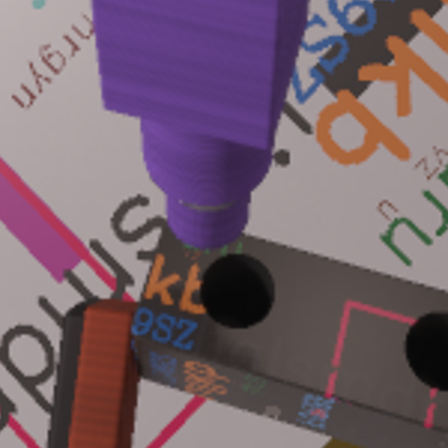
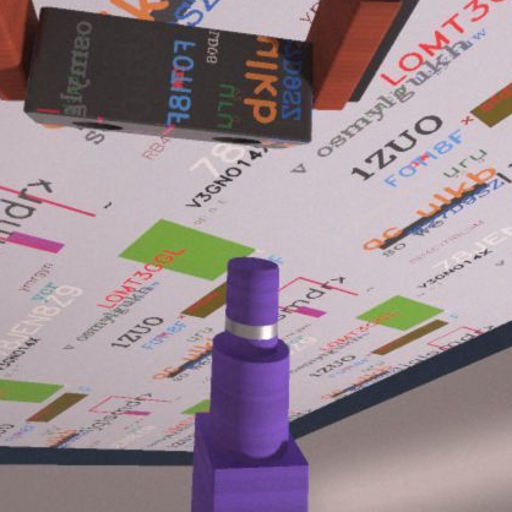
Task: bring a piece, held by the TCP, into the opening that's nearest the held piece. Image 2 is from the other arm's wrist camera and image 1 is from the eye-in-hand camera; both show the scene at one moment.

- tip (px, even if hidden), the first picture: (207, 212)
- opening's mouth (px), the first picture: (237, 290)
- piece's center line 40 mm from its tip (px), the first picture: (208, 44)
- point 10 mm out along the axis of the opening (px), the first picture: (240, 269)
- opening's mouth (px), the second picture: (236, 140)
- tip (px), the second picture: (253, 263)
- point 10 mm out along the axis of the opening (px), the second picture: (234, 183)
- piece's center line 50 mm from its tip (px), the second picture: (245, 505)
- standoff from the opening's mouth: 27.5 mm
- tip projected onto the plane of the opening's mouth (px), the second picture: (258, 143)
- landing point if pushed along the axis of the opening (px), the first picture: (204, 277)

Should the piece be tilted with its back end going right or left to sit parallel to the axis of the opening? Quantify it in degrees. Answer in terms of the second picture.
left, 1°

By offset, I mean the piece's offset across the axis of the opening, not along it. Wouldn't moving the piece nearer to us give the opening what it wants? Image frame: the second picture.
Yes

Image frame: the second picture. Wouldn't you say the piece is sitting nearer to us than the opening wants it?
No

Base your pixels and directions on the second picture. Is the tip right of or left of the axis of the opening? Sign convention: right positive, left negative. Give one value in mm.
5.3

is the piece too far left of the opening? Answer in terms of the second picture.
no

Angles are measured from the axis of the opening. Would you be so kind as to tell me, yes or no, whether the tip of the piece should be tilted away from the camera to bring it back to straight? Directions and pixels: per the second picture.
Yes

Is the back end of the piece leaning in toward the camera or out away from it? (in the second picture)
away

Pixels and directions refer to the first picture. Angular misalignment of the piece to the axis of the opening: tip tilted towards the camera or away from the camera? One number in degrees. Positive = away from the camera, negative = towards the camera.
-6

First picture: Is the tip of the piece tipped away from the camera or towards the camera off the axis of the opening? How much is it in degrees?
towards, 6°
